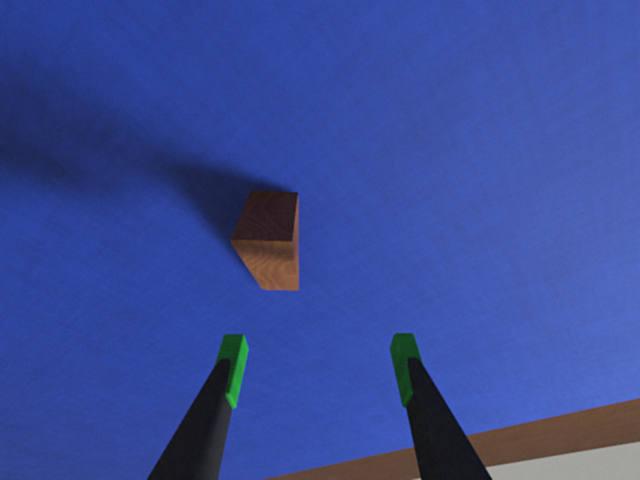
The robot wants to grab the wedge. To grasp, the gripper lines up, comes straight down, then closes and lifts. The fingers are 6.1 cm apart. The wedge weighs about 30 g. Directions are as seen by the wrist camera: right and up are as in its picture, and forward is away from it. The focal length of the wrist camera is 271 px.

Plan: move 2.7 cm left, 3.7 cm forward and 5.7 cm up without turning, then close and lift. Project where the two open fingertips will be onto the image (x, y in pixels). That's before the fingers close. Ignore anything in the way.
(215, 215) and (324, 215)

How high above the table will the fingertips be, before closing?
0.9 cm

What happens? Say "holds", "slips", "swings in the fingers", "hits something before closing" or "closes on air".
holds
